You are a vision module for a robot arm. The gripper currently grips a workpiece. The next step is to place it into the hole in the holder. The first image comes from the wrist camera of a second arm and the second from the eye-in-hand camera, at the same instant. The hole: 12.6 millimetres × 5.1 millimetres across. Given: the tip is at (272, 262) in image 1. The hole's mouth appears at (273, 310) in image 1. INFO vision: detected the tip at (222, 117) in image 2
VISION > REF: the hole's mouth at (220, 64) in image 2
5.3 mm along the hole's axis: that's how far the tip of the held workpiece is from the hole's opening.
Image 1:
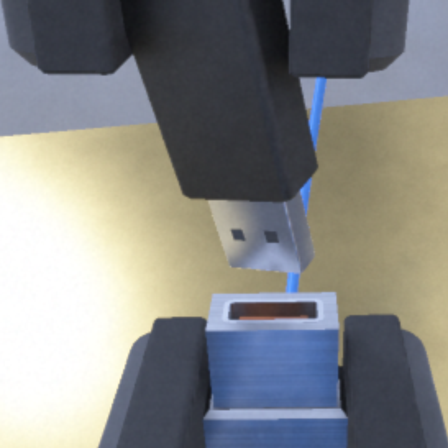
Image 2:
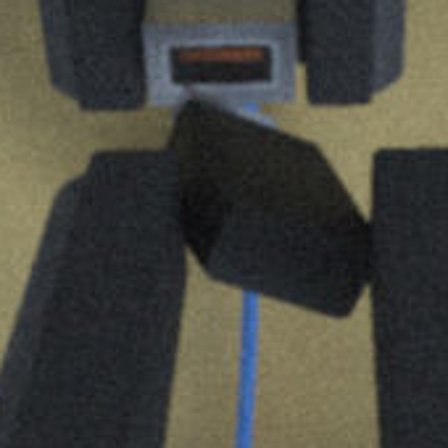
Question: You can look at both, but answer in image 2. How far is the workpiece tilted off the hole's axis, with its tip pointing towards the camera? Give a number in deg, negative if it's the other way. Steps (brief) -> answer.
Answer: Tip at (222, 117)
30 mm back along its center line: (273, 223)
If it were straight, that would be at (213, 257)
The difference has a component of 33.5 px towards the camera
At about 8.49 px/mm, that's 33.5 / 8.49 = 3.9 mm
Its tail end leans asin(3.9 / 30) = 7° that way, so its tip points away from the camera
Answer: -7

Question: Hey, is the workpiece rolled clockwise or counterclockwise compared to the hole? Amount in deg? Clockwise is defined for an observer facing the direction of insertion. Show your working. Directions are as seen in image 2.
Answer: Across its tip, its midline runs from (214, 134) to (229, 101)
Matched to the hole, that would run from (223, 135) to (220, 99)
So it's rolled about 27° clockwise
Answer: 27° clockwise

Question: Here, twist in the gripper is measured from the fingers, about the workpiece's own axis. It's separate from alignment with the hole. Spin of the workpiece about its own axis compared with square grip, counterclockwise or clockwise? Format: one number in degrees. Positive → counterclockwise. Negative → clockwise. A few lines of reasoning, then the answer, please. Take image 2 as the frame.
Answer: Across its tip, its midline runs from (214, 134) to (229, 101)
Square in the fingers, that would run from (222, 135) to (221, 99)
So it's rolled about 26° clockwise
Answer: -26

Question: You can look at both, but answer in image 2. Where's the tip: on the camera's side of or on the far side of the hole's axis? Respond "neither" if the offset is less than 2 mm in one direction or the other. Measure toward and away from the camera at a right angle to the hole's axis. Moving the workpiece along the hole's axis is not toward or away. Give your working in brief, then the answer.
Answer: Image 2: tip at (222, 117), hole at (220, 64)
Image 1: tip at (272, 262), hole at (273, 310)
Let g be the gap along the axis, d the offset away from image 2's camera, and s the offset to the right in image 2
s ≈ 0.6 mm
In image 2 it looks 6.2 mm out along the axis: 0.42 g + 0.91 d = 6.2
In image 1 it looks 6.8 mm out along the axis: 0.87 g + 0.48 d + 0.08 s = 6.8
Solving: g = 5.4 mm, d = 4.3 mm
Answer: far side

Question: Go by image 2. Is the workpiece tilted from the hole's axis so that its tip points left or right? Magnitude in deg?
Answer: 11° left

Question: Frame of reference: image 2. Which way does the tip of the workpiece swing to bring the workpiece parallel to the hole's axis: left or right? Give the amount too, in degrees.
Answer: 11° right

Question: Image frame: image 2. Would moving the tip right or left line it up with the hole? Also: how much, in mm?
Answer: 0.6 mm left

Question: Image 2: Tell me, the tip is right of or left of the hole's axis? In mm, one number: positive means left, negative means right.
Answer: -0.6
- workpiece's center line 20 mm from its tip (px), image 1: (233, 124)
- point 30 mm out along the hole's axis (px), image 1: (265, 83)
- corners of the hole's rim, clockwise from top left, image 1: (229, 302), (317, 301), (318, 319), (227, 320)
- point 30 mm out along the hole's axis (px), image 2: (211, 191)
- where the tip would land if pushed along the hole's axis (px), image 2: (223, 97)
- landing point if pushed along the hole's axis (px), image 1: (273, 296)
